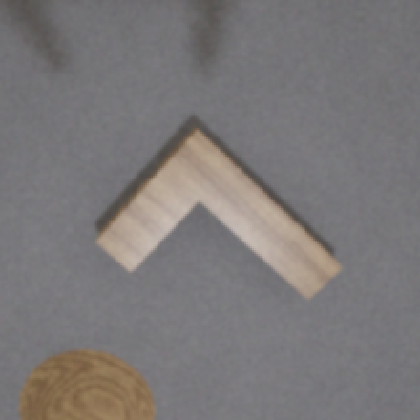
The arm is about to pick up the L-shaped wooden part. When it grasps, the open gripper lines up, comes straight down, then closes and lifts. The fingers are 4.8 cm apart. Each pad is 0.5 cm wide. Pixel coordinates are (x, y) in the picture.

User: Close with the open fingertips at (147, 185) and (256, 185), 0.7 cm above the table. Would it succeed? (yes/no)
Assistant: no
